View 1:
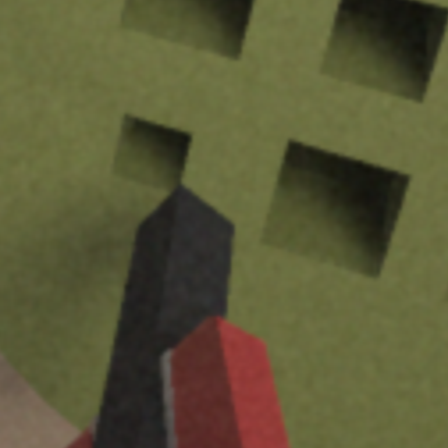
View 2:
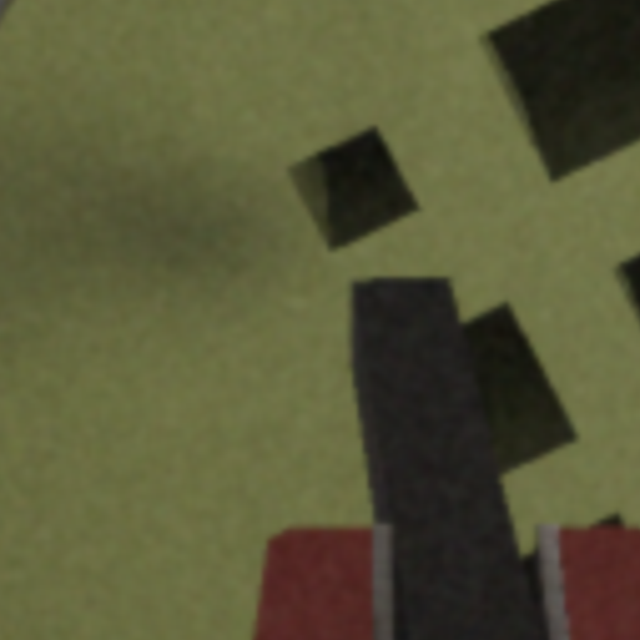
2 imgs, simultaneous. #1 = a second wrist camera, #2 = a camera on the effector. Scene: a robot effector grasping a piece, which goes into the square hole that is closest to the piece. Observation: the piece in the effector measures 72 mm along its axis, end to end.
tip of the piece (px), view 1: (186, 223)
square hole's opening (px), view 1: (151, 154)
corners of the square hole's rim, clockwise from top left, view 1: (124, 113), (193, 134), (177, 195), (110, 174)
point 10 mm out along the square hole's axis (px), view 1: (133, 196)
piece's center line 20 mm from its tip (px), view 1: (169, 336)
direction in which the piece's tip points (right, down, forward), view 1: [0.16, -0.34, 0.93]
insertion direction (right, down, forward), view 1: [0.25, -0.31, 0.92]
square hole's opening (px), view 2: (353, 189)
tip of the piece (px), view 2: (399, 318)
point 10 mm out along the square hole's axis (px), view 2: (358, 236)
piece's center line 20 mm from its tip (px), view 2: (429, 470)
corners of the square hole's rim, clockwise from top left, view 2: (285, 168), (376, 124), (420, 209), (330, 253)
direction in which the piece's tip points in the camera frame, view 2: [-0.07, -0.30, 0.95]
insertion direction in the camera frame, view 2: [-0.03, -0.21, 0.98]
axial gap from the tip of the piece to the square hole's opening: 12 mm
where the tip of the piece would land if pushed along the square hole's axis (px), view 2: (390, 254)
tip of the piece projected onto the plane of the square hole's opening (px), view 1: (205, 169)
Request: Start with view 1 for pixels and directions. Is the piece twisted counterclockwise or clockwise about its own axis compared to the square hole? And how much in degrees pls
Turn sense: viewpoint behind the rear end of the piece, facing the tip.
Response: 27° clockwise
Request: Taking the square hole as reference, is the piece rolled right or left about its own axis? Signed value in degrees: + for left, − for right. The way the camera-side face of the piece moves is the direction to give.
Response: -27
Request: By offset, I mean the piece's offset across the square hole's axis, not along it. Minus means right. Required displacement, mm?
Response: 6 mm
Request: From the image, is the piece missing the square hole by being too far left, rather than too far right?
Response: No
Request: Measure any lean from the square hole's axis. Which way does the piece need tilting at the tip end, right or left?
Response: Right
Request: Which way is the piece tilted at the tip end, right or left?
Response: Left
